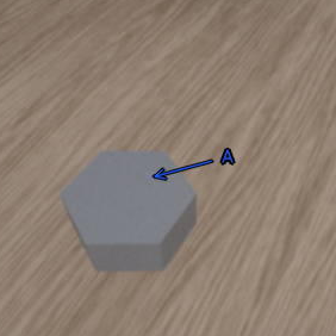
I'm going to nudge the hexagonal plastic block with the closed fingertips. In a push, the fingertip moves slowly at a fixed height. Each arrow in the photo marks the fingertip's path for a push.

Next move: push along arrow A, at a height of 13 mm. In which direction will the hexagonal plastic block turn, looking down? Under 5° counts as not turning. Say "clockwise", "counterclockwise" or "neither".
counterclockwise
